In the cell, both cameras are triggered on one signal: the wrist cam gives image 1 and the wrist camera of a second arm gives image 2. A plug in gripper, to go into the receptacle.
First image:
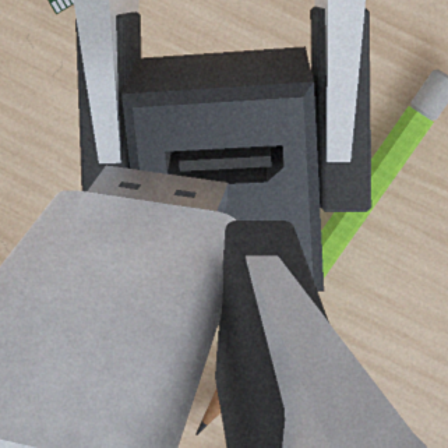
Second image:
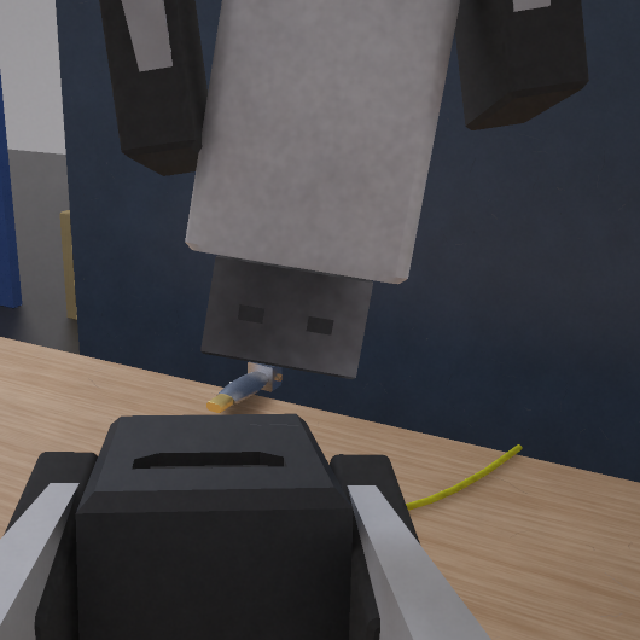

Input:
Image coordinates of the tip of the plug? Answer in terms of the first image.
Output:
(165, 191)
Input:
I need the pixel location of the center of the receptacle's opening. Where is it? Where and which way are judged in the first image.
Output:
(224, 166)
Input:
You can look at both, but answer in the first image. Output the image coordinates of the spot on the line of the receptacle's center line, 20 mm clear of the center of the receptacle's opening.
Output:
(220, 246)
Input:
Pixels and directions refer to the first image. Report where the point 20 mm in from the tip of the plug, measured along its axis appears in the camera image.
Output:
(114, 285)
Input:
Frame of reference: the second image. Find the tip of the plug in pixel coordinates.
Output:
(278, 363)
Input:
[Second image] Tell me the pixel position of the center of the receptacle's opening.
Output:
(209, 459)
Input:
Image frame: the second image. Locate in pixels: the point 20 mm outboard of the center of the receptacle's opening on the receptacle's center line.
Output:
(208, 247)
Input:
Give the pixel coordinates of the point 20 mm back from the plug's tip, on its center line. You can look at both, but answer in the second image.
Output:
(315, 143)
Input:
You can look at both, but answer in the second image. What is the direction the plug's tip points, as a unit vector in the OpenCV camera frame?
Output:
[-0.16, 0.98, 0.12]
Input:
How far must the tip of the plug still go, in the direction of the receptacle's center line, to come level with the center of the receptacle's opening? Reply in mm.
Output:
10 mm
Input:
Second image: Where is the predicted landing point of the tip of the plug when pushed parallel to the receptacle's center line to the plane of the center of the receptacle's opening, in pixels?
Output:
(277, 463)
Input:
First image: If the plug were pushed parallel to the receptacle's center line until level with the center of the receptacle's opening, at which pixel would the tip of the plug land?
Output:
(172, 157)
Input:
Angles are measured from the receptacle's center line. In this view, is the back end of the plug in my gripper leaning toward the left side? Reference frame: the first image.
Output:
Yes
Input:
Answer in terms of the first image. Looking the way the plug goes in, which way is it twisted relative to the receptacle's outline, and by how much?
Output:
Clockwise, 8°
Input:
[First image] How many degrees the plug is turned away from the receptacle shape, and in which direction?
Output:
8° clockwise
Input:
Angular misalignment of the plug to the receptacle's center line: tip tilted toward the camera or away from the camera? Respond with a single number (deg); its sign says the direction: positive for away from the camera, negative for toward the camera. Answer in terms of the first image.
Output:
-2
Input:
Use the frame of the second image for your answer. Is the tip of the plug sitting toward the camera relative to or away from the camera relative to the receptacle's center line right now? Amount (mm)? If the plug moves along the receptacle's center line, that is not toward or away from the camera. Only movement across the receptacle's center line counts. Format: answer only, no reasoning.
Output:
1 mm toward
